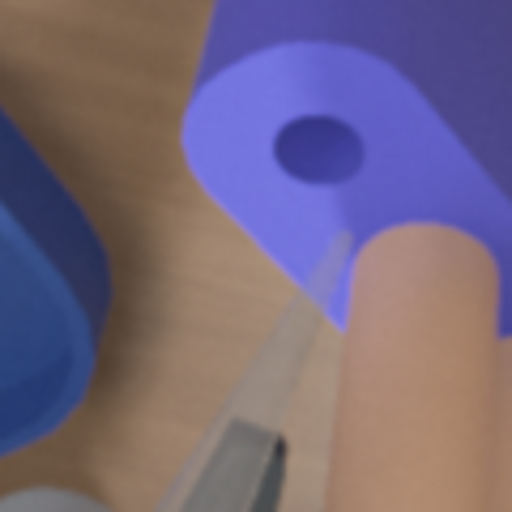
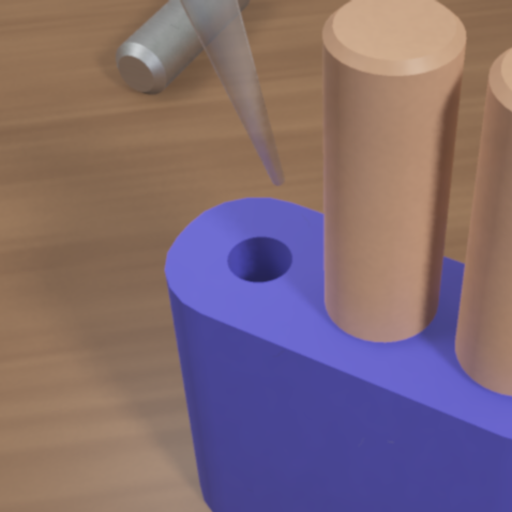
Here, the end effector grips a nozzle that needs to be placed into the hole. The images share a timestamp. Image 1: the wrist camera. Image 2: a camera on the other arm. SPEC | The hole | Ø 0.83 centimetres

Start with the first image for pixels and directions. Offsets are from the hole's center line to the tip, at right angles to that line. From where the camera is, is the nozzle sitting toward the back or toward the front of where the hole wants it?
front
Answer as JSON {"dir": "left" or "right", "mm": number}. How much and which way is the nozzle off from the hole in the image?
{"dir": "right", "mm": 3.2}
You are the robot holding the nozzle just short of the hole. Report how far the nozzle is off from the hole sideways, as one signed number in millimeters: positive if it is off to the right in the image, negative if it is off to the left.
+3.2 mm
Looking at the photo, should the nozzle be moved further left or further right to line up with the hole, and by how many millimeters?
Further left, 3.2 mm
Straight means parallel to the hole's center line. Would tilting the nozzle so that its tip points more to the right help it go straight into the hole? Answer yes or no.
no
